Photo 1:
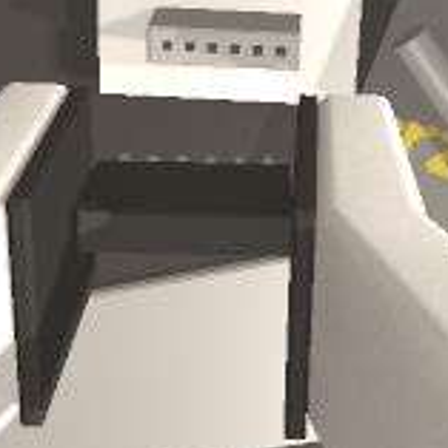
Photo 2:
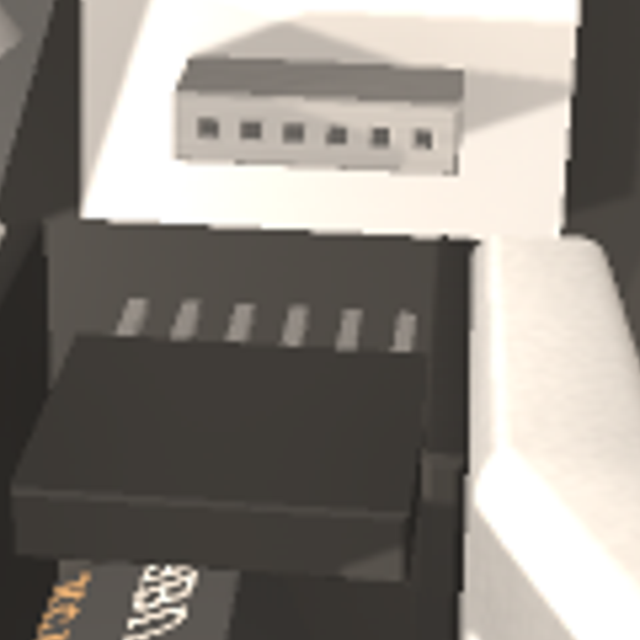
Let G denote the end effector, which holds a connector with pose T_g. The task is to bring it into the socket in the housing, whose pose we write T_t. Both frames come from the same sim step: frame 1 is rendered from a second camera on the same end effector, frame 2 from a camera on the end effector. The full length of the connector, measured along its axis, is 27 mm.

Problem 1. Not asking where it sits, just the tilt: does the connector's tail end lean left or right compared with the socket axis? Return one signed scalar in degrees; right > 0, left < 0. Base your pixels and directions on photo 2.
-1.4
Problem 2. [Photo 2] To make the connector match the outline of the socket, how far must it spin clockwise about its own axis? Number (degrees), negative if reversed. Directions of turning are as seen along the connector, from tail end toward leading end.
1.0
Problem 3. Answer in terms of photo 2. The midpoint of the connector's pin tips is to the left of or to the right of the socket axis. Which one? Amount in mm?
0 mm
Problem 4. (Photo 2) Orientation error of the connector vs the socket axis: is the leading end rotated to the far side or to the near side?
near side
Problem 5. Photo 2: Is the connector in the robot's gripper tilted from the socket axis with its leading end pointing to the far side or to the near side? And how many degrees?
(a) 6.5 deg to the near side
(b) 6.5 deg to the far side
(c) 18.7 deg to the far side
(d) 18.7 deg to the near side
a
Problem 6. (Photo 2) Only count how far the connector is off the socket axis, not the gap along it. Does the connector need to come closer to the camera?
No.
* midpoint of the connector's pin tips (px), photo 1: (196, 160)
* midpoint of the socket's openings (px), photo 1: (222, 48)
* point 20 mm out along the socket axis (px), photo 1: (212, 91)
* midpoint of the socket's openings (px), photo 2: (316, 134)
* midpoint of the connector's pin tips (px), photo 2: (272, 312)
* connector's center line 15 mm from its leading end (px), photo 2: (238, 429)
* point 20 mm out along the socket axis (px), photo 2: (298, 214)
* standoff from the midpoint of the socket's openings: 43 mm
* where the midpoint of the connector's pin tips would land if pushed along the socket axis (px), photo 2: (316, 122)
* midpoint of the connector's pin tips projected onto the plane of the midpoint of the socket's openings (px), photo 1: (223, 55)
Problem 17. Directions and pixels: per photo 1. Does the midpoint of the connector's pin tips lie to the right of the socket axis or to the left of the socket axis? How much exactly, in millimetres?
0 mm
